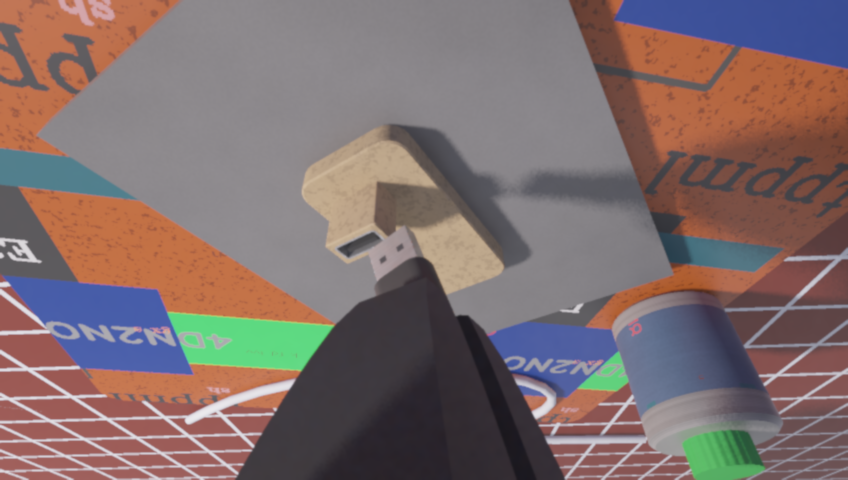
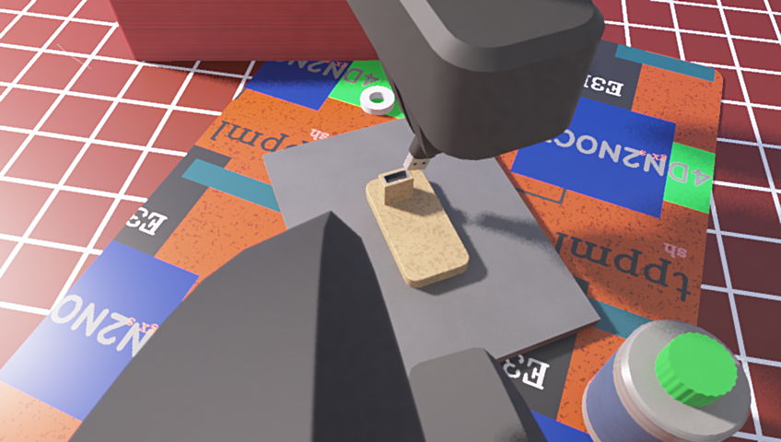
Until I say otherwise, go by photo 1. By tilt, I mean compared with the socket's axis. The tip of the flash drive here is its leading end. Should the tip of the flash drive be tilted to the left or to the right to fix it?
The tip should be tilted to the right.
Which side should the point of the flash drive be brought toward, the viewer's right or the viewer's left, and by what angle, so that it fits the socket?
The viewer's right, 16°
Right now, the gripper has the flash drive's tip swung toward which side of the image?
Left
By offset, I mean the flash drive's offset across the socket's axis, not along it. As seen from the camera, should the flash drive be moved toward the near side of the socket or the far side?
far
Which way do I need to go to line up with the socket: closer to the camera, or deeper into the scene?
Deeper into the scene.
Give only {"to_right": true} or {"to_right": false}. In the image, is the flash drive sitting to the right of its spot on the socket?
{"to_right": true}
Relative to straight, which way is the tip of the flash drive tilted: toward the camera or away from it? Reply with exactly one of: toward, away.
away
